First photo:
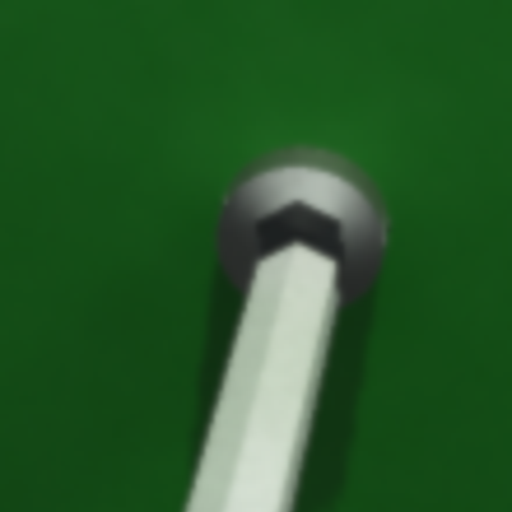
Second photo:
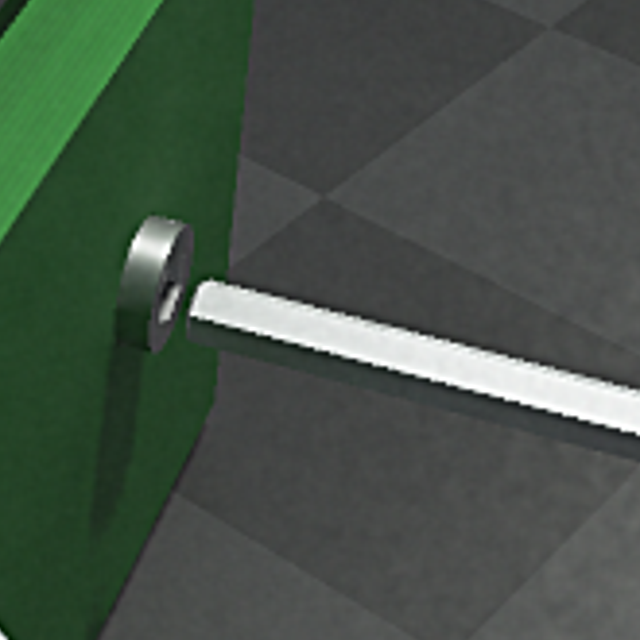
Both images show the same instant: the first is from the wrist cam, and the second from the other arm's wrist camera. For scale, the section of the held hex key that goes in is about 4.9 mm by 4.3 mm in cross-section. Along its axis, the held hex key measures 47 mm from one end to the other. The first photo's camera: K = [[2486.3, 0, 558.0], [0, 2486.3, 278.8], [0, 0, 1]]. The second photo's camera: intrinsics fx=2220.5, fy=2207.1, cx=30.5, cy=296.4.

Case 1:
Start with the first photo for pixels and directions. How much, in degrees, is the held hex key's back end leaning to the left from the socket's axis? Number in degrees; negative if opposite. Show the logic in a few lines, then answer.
Tip at [298, 279]
20 mm back along its center line: [250, 468]
If it were straight, that would be at [262, 477]
The difference has a component of 13.2 px to the left
At about 20.25 px/mm, that's 13.2 / 20.25 = 0.7 mm
Its back end leans asin(0.7 / 20) = 2° that way, so its tip points to the right
=> 2
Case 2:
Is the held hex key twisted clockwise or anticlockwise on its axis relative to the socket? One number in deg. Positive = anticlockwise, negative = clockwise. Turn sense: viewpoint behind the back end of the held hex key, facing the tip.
0
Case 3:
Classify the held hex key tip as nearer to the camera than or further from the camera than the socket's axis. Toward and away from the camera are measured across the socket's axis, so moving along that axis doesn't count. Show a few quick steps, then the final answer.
The first photo: tip at [298, 279], socket at [300, 242]
The second photo: tip at [195, 309], socket at [171, 288]
Let g be the gap along the axis, d the offset away from the first photo's camera, and s the offset to the right in the first photo
s ≈ 0.3 mm
In the first photo it looks 2.1 mm out along the axis: 0.49 g + 0.87 d = 2.1
In the second photo it looks 2.0 mm out along the axis: 0.98 g + 0.1 d + 0.19 s = 2.0
Solving: g = 1.8 mm, d = 1.4 mm
=> further
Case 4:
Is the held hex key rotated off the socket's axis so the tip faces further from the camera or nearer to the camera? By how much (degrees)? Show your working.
If it were straight, the held hex key would be seen about 30° from end-on
It's seen about 29° from end-on
Its back end leans 30 - 29 = 1° nearer to the camera, so its tip points further from the camera
=> further, 1°
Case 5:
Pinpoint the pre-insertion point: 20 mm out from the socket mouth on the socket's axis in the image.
[264, 434]
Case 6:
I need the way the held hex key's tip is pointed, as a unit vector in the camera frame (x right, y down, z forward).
[0.03, -0.47, 0.88]
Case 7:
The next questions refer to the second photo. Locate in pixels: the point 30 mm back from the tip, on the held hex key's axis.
[613, 419]
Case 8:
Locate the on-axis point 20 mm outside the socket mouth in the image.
[445, 361]
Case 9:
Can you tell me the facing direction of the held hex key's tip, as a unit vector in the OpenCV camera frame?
[-0.92, -0.25, 0.31]
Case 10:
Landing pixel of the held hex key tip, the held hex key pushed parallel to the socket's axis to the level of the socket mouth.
[170, 303]
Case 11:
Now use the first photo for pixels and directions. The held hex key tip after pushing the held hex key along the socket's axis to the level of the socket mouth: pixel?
[301, 263]
